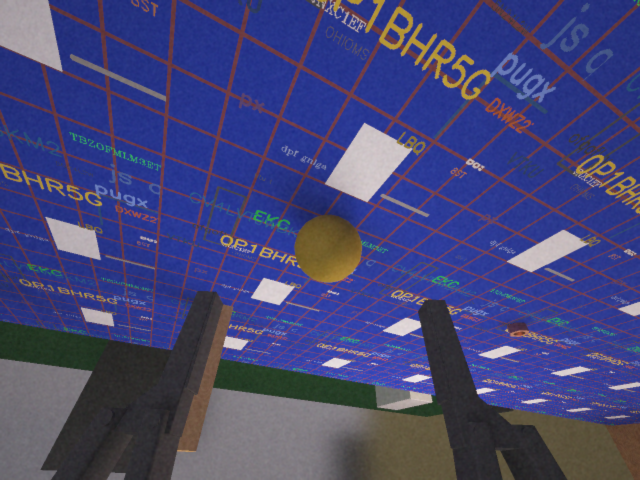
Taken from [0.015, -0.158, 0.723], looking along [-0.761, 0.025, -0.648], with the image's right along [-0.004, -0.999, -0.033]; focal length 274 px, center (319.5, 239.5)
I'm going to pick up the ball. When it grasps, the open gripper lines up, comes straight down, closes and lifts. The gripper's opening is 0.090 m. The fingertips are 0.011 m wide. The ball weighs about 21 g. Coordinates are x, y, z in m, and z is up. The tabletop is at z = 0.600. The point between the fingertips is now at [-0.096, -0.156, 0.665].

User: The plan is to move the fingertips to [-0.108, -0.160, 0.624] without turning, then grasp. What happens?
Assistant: It's held firmly, and lifts cleanly.

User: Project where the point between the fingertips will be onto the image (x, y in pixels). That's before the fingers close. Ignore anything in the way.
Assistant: [330, 247]

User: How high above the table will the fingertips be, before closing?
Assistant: 0.024 m

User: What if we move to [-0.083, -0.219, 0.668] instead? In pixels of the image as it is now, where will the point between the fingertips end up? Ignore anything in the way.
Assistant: [480, 298]

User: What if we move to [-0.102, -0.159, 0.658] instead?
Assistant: [327, 295]

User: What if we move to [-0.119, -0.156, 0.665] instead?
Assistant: [320, 322]

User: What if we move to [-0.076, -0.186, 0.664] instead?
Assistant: [398, 279]

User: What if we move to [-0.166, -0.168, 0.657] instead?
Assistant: [340, 342]

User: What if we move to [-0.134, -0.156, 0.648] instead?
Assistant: [321, 306]

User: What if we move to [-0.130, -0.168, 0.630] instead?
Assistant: [342, 277]
